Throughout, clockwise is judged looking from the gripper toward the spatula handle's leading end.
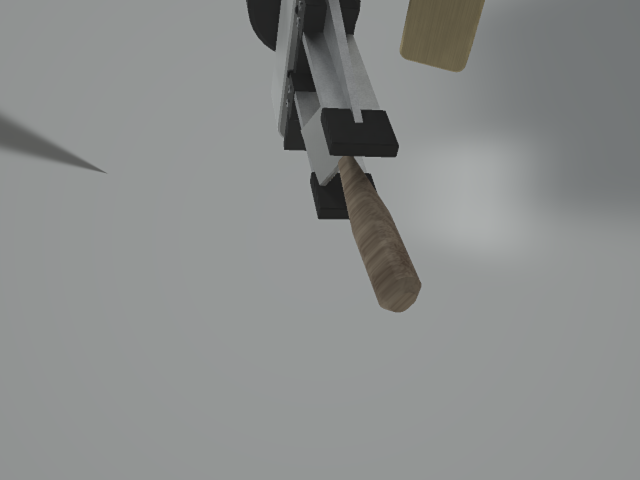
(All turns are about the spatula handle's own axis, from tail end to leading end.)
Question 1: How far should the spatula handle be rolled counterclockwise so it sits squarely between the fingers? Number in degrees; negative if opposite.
-30
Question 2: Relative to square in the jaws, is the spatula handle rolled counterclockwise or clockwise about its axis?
counterclockwise
